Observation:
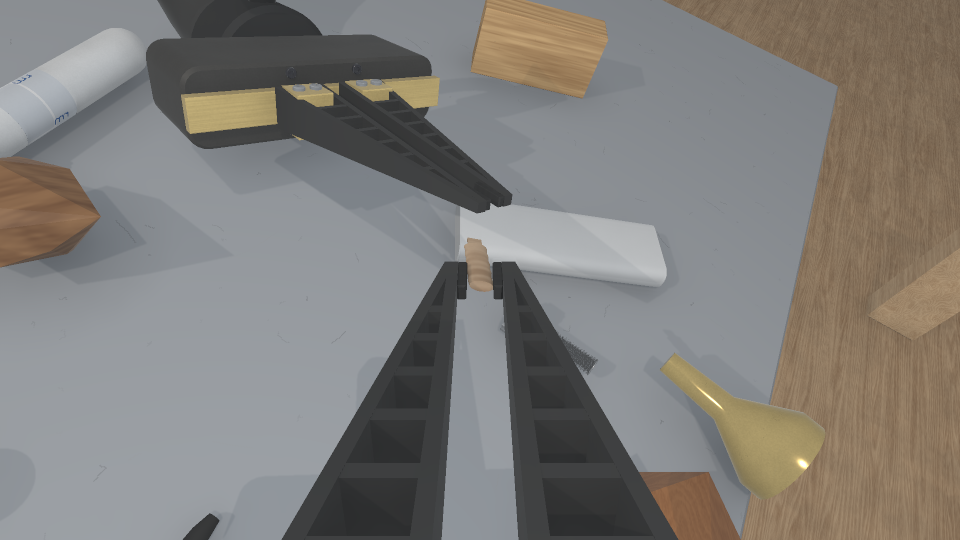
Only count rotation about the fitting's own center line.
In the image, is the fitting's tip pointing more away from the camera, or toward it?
away

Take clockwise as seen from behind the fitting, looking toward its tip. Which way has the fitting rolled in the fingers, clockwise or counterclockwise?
clockwise
